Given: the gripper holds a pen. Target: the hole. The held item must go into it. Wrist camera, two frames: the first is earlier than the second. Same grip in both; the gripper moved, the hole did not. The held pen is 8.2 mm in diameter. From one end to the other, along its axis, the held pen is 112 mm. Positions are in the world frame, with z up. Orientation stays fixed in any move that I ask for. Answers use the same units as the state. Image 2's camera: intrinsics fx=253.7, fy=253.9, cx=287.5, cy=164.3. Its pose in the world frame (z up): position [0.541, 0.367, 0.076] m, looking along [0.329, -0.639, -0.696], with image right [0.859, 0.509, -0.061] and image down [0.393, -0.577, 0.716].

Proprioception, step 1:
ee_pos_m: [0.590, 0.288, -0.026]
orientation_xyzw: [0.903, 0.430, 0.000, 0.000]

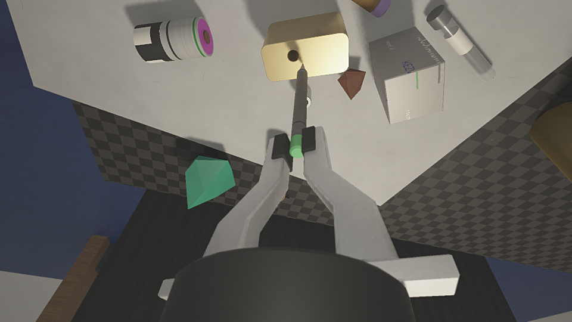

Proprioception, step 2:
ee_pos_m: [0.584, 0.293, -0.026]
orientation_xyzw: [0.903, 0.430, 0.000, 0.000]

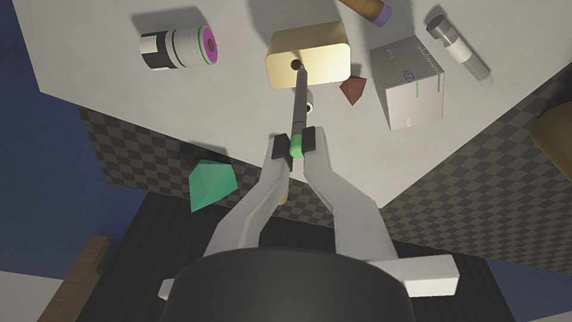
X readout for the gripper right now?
0.584
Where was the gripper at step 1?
[0.590, 0.288, -0.026]
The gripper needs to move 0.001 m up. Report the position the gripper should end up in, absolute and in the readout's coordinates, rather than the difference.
[0.584, 0.293, -0.025]
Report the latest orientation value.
[0.903, 0.430, 0.000, 0.000]
